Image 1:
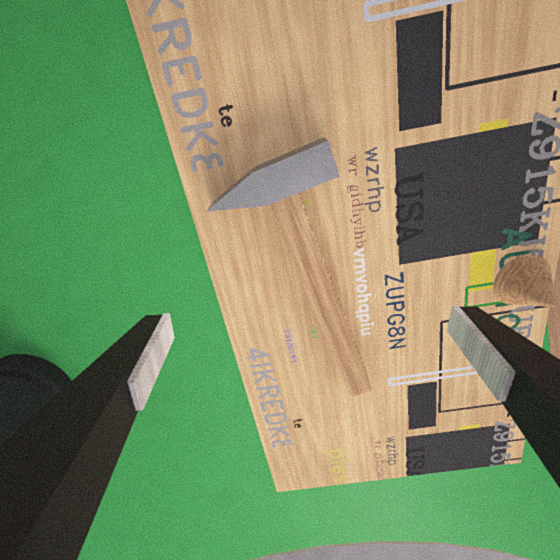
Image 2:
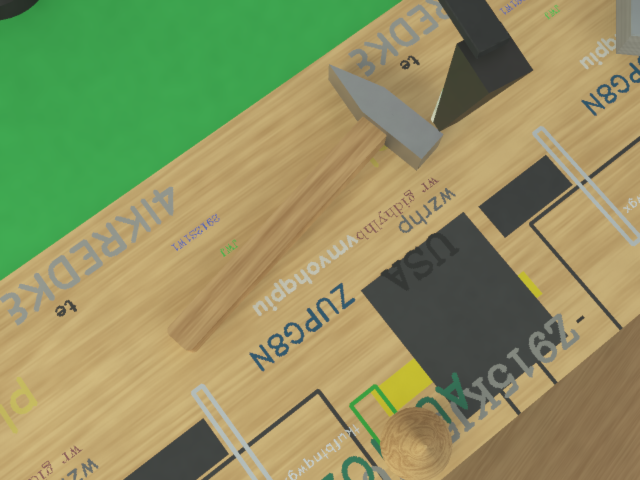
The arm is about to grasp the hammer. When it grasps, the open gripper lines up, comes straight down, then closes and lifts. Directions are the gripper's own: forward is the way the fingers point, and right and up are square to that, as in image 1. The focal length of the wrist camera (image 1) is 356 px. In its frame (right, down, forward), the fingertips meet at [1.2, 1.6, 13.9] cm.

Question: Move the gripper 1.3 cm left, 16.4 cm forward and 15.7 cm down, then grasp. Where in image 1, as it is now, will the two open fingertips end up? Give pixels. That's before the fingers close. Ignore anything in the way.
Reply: [228, 363] and [336, 360]

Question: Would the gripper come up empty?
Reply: Yes.

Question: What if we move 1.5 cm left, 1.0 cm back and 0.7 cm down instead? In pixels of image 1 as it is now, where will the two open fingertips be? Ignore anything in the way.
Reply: [128, 357] and [415, 350]

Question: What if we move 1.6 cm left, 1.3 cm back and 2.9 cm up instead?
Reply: [98, 274] and [433, 265]

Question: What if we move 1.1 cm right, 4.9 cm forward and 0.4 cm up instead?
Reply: [217, 264] and [430, 258]

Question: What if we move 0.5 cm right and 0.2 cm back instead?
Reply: [183, 328] and [464, 320]
